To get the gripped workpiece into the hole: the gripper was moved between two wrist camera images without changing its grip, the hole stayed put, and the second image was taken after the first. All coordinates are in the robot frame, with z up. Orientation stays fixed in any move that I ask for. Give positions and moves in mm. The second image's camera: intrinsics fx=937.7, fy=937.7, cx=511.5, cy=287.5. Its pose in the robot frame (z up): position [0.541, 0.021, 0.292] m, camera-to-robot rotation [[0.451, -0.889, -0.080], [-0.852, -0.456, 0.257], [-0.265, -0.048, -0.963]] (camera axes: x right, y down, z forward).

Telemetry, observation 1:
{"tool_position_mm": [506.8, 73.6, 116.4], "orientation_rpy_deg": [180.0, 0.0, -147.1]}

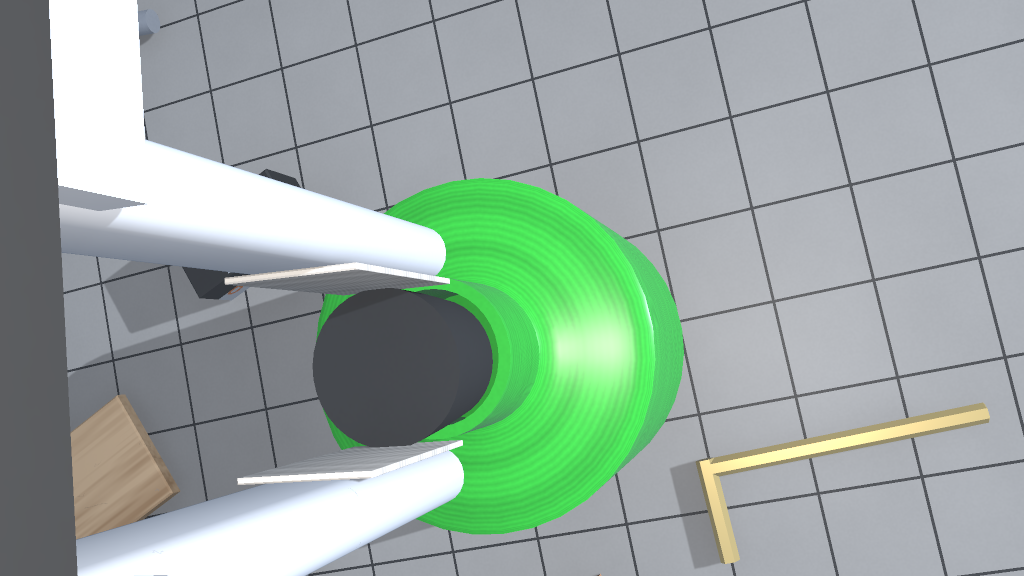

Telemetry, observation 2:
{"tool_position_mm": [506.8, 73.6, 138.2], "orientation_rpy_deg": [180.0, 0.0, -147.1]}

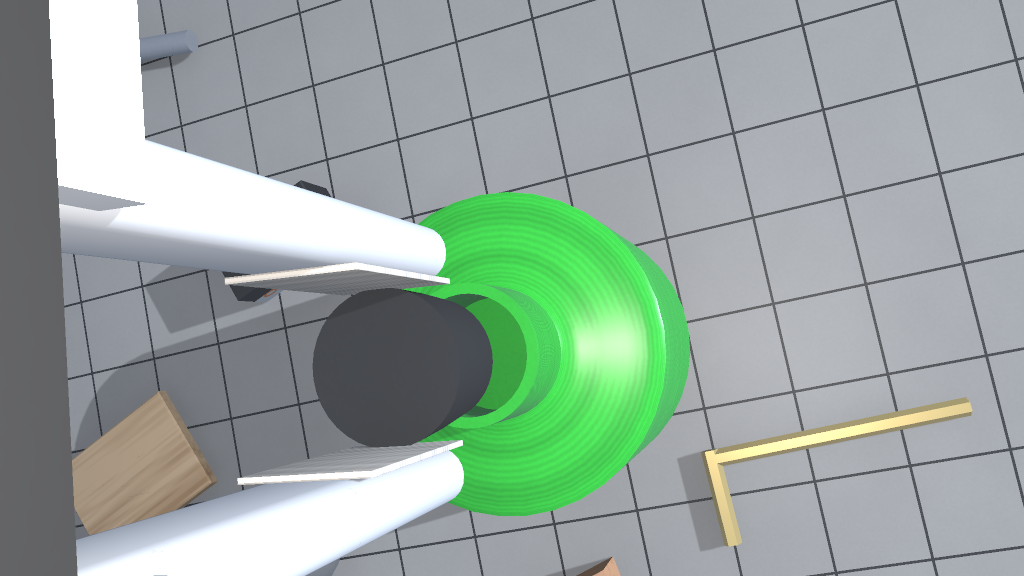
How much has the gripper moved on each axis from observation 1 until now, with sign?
[0.0, 0.0, 21.8]
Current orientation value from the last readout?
[180.0, 0.0, -147.1]
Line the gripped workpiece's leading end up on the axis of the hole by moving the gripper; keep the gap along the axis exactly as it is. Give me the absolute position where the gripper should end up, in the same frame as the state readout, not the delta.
[506.7, 74.7, 138.2]
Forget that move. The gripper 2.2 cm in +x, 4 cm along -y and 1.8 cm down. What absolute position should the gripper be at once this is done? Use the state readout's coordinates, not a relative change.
[528.8, 33.6, 120.2]
